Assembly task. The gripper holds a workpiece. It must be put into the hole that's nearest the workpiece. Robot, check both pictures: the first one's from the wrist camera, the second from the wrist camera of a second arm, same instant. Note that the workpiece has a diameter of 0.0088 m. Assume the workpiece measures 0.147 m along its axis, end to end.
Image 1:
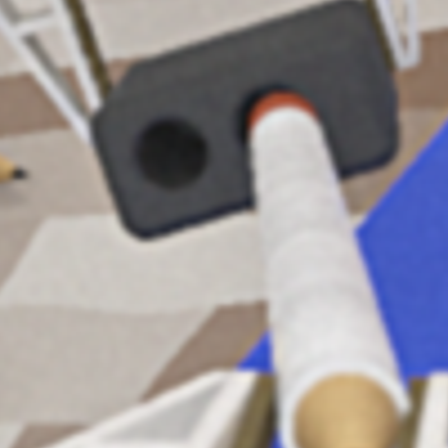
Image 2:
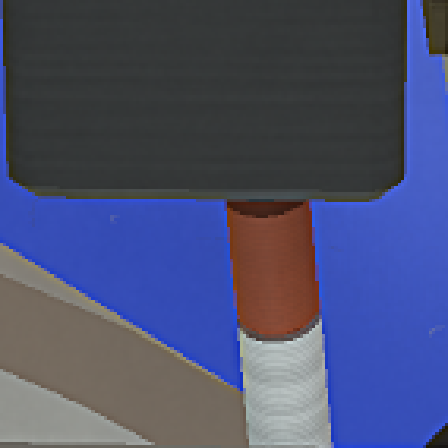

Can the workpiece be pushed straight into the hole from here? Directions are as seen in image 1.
No. Swing the workpiece's rear end 4° left, pivoting on its leading end. Shift the workpiece 2 mm left. Then guide it straight in.
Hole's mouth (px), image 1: [272, 124]
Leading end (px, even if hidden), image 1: [283, 125]
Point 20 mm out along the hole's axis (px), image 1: [264, 153]
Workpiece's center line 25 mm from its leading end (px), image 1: [290, 157]
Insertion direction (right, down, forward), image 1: [-0.04, -0.16, 0.99]
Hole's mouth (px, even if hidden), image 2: [251, 164]
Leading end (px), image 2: [266, 185]
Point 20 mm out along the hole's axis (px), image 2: [252, 343]
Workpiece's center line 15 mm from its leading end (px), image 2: [279, 319]
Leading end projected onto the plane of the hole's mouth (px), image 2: [266, 163]
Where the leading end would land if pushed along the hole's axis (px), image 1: [284, 122]
